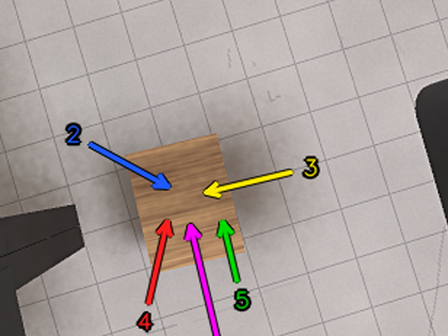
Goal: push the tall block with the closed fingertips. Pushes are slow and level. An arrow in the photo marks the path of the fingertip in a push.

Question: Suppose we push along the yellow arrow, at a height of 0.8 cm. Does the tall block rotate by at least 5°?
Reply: No.
